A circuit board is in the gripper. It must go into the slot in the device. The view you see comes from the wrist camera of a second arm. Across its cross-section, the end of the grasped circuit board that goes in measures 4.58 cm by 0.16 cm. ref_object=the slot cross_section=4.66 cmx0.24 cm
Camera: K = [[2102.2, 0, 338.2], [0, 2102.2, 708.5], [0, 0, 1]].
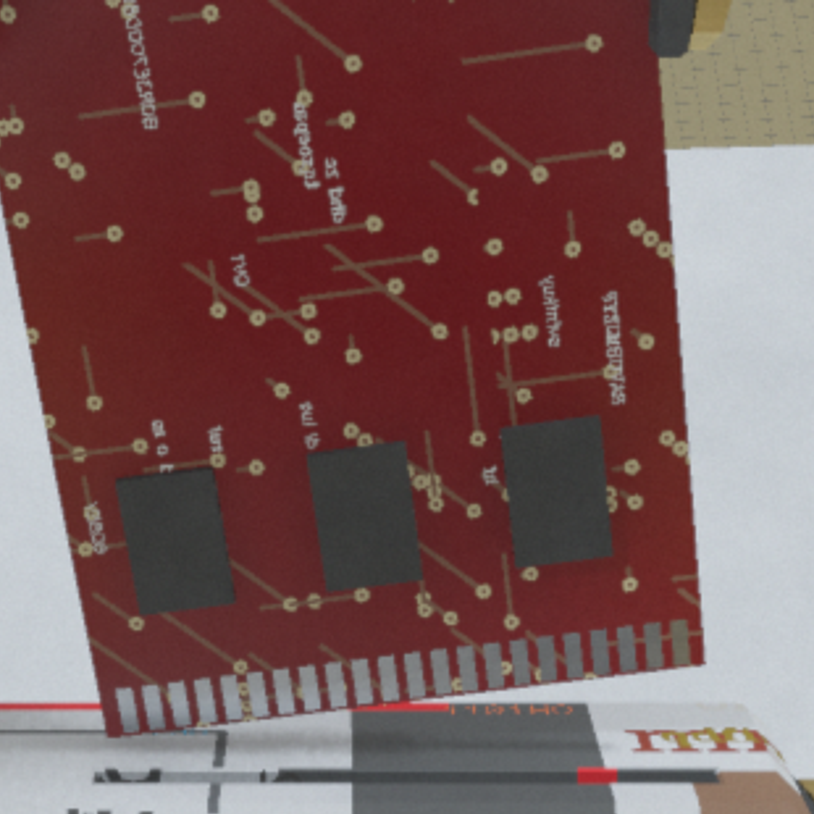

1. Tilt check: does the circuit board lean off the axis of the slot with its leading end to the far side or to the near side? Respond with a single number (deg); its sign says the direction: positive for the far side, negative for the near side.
1
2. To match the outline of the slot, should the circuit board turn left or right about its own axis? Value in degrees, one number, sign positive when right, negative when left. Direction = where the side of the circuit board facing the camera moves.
1
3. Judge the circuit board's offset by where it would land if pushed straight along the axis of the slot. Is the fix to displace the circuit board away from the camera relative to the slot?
No
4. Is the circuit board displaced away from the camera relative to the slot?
Yes
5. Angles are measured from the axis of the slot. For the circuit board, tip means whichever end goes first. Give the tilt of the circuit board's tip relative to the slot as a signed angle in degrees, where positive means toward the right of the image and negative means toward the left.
+8°
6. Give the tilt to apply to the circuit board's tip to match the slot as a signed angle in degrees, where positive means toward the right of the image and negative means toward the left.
-8°
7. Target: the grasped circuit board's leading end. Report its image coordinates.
(403, 699)
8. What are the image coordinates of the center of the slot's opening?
(406, 775)
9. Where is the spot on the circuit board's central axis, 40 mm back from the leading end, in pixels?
(330, 168)
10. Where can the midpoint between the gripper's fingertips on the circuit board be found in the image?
(298, 20)
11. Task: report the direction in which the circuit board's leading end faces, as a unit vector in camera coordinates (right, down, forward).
[0.14, 0.91, 0.38]
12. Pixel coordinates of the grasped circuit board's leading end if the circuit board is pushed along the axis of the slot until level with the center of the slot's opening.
(403, 746)
